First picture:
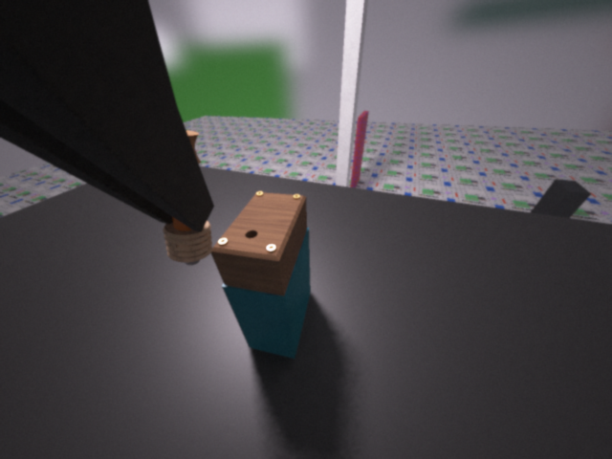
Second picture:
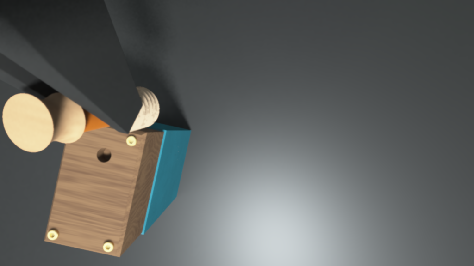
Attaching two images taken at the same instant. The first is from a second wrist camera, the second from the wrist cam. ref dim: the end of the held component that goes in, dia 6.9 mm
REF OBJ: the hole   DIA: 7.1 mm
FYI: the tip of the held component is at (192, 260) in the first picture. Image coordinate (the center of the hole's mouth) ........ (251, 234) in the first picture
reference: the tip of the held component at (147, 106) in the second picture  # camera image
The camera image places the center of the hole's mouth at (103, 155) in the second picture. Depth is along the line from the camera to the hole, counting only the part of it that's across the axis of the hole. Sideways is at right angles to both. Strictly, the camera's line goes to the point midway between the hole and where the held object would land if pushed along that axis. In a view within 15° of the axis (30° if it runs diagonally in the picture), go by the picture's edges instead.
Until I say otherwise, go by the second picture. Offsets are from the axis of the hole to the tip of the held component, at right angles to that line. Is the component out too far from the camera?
No

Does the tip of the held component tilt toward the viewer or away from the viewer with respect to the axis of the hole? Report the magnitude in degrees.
Toward, 11°

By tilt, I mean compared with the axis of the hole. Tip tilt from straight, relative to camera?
11° toward the camera.

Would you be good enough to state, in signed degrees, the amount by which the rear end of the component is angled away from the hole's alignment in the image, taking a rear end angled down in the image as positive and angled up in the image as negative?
+10°

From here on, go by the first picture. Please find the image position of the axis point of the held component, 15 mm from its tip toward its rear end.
(188, 233)

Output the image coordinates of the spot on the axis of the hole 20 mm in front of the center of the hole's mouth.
(243, 203)

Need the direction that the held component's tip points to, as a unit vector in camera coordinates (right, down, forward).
[-0.13, 0.87, 0.48]

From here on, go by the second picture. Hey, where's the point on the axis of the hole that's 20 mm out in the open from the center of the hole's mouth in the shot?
(76, 160)

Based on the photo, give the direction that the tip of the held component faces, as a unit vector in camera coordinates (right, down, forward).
[0.17, -0.18, 0.97]

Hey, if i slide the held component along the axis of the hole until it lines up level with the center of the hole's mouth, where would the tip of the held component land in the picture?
(150, 107)

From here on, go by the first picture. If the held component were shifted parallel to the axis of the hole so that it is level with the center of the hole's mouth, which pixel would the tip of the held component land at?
(195, 266)

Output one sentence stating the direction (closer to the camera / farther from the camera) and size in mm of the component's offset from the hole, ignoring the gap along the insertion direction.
The component is 9.8 mm closer to the camera.

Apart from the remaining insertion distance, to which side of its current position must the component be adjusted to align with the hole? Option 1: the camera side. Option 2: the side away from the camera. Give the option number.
2
